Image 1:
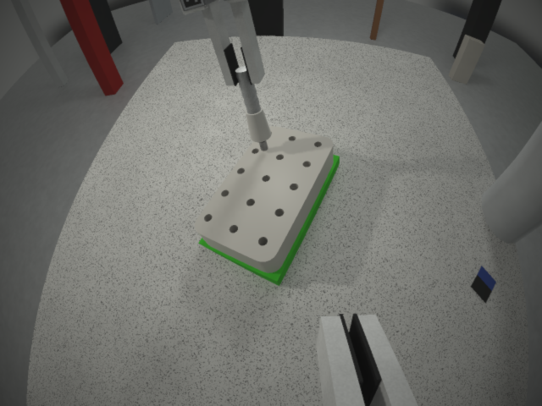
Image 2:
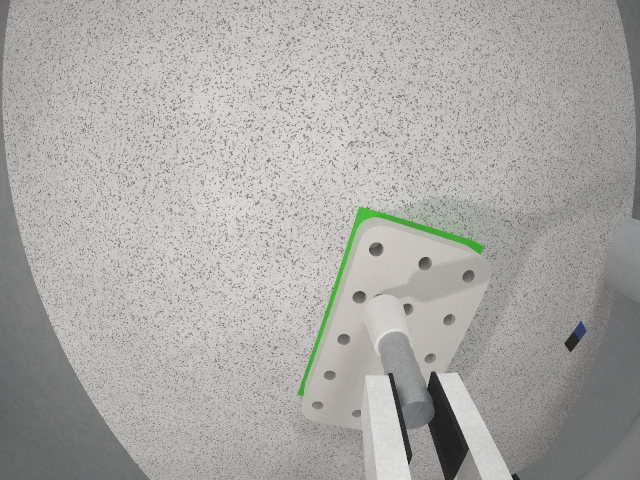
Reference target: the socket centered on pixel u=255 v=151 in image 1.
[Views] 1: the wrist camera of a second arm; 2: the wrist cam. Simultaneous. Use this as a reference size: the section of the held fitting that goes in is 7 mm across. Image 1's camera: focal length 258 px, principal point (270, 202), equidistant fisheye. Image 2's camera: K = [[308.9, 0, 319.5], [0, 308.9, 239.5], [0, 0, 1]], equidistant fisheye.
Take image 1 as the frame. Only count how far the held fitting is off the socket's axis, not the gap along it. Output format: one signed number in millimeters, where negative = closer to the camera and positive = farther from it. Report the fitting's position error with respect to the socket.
-4.2
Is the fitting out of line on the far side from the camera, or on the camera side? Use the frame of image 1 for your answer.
On the camera side, 4.2 mm.
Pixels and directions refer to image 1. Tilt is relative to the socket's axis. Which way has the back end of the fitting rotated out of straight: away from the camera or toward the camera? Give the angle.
Away from the camera, 2°
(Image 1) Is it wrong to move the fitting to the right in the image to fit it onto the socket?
Yes
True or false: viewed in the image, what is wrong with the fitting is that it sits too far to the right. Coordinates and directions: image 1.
True
